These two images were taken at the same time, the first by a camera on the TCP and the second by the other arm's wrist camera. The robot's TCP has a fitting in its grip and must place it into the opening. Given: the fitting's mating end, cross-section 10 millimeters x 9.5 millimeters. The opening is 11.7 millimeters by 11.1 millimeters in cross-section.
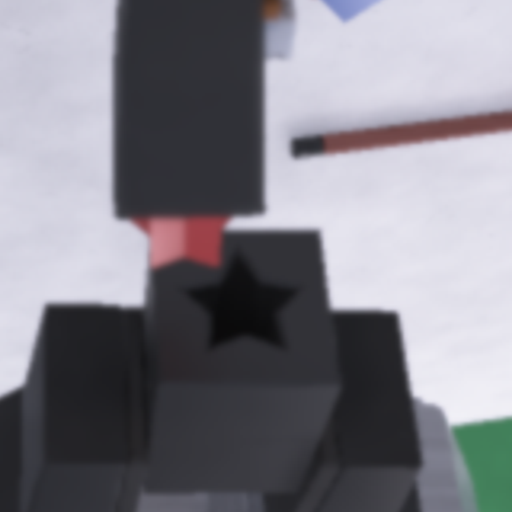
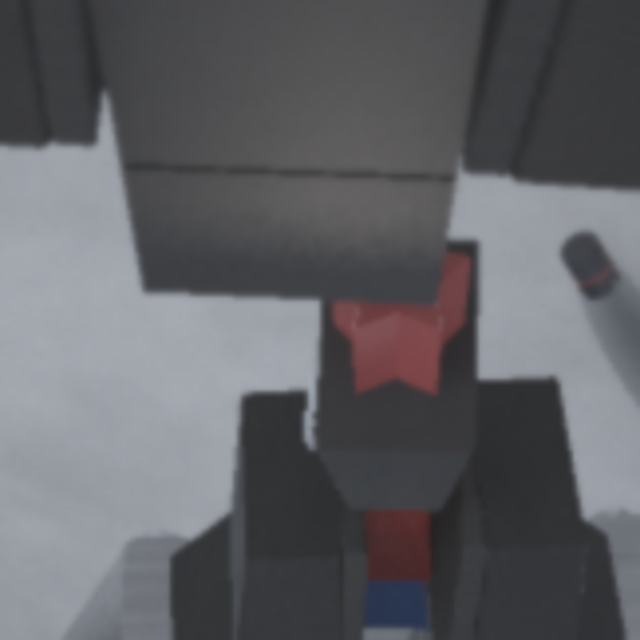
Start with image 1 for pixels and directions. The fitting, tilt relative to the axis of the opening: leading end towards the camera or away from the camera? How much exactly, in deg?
Towards, 6.3°

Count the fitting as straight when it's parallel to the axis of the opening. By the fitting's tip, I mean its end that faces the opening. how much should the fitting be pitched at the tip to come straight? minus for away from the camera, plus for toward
-6.3°

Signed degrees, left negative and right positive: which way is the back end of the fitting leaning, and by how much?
-4.3°

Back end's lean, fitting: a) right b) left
b
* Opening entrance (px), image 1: (242, 302)
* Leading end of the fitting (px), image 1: (182, 233)
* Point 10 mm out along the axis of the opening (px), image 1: (255, 247)
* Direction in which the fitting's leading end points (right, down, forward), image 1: [0.04, 0.59, 0.81]
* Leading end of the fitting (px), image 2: (398, 276)
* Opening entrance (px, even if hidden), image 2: (298, 174)
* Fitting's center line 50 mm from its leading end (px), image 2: (395, 489)
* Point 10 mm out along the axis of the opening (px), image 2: (298, 262)
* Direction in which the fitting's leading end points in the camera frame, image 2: [-0.12, -0.22, -0.97]
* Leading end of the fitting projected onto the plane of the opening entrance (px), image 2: (410, 173)
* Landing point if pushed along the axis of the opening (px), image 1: (173, 300)
